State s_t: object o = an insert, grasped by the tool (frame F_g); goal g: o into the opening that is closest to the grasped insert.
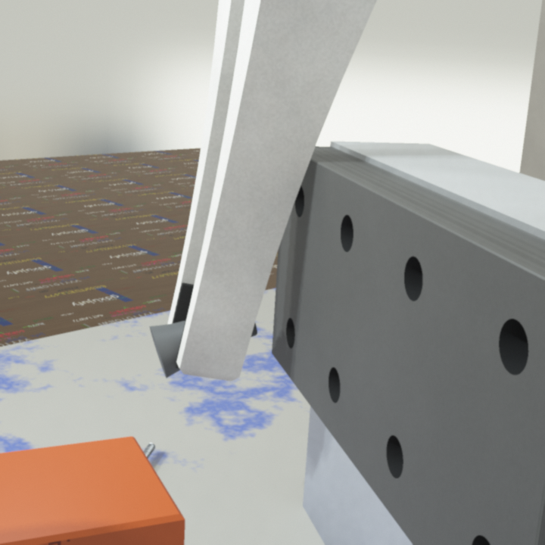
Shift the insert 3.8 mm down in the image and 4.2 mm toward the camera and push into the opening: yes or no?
No. Swing the insert's back end 16° up in the image and 6° toward the camera, pivoting on its leading end. Then make that move, and slide it straight in.
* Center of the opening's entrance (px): (290, 333)
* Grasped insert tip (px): (252, 321)
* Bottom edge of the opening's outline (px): (291, 348)
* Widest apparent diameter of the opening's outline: 31 px
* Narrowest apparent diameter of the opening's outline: 9 px
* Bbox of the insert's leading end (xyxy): [248, 307, 257, 334]
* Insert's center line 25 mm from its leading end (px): (170, 348)
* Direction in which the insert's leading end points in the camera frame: [0.94, -0.30, 0.18]
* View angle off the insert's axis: 82°
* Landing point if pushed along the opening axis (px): (285, 320)
